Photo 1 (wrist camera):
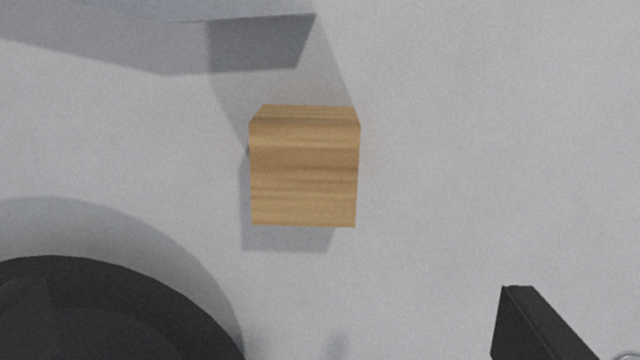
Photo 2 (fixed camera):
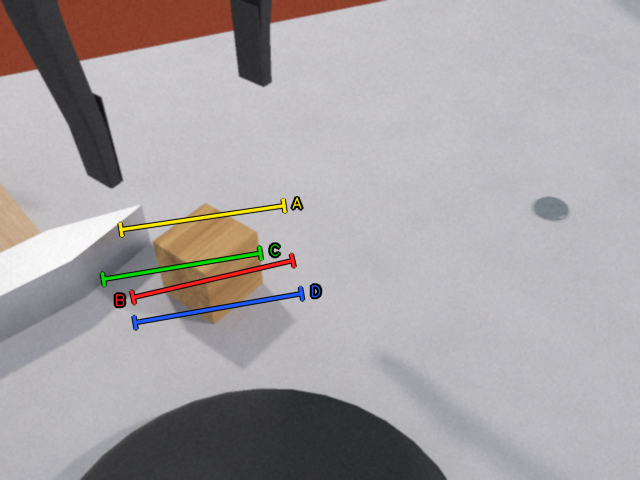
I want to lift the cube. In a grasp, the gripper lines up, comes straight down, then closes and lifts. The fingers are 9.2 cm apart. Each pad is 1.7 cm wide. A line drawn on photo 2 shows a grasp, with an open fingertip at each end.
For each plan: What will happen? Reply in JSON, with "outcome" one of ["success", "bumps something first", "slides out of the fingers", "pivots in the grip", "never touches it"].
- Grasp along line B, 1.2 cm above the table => {"outcome": "success"}
